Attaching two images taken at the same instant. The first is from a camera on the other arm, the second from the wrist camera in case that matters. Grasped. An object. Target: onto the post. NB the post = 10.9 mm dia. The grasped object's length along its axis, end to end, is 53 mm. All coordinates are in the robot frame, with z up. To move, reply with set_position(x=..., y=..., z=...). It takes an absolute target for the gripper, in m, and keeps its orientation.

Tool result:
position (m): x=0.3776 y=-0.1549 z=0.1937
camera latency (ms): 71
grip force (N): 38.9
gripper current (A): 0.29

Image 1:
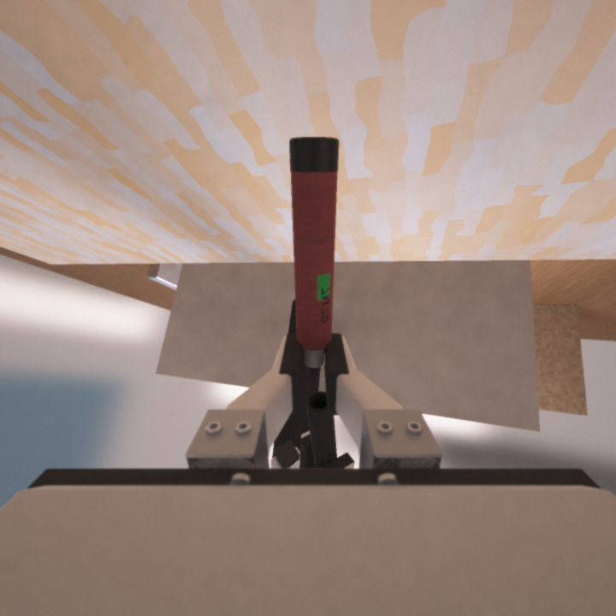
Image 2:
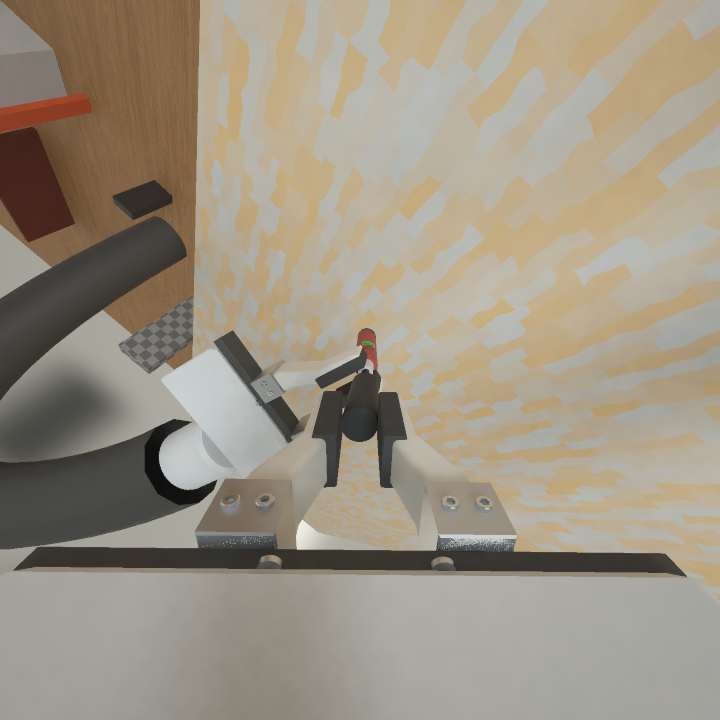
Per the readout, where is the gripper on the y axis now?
-0.1549

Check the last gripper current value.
0.29 A
